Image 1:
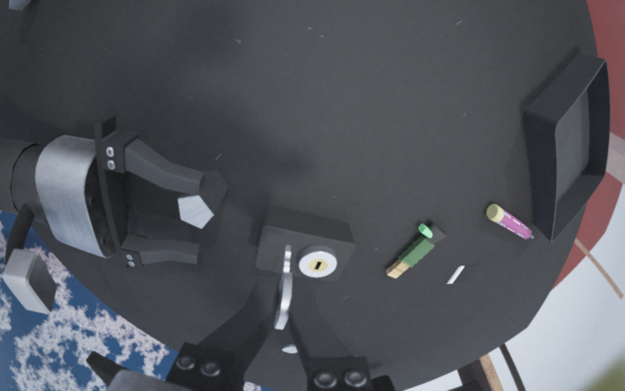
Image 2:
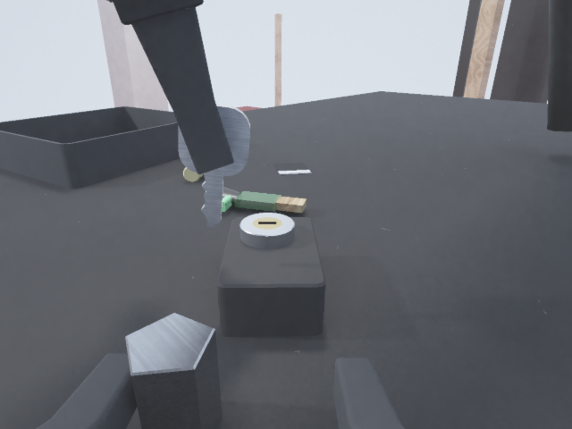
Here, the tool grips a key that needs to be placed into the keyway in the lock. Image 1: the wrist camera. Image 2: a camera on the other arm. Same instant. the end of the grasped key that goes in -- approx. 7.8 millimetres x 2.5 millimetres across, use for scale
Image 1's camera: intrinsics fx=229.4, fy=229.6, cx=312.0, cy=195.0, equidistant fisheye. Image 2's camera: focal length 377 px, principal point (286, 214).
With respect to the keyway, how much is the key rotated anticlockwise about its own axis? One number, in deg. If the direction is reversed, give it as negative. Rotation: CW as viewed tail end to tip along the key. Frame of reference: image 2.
+2.6
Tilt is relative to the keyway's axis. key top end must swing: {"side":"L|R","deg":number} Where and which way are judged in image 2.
{"side":"L","deg":6.5}
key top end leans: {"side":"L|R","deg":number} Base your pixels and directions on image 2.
{"side":"R","deg":6.5}
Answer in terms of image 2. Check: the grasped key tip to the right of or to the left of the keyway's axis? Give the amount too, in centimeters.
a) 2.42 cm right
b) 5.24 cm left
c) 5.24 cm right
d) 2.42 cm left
d
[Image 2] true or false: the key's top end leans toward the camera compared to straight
true
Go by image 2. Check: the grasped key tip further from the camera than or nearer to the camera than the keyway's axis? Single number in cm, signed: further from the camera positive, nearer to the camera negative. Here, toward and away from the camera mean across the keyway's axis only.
-2.32
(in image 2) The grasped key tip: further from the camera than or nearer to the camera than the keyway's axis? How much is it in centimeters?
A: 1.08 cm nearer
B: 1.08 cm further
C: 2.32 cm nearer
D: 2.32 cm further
C
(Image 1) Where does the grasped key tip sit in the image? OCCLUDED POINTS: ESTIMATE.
(288, 246)
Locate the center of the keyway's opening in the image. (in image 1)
(318, 265)
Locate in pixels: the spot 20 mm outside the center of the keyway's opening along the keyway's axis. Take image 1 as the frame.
(320, 289)
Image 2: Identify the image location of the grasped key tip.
(210, 225)
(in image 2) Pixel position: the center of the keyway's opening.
(267, 223)
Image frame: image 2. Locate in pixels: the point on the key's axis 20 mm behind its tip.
(212, 177)
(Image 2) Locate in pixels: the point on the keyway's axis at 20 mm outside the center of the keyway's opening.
(267, 182)
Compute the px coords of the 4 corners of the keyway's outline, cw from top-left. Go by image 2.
(258, 221), (276, 221), (276, 224), (258, 224)
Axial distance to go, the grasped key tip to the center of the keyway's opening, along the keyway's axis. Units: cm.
1.06 cm
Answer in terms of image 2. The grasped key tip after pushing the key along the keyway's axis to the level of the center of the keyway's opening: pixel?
(212, 249)
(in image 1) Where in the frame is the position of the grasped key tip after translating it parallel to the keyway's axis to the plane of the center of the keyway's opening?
(288, 234)
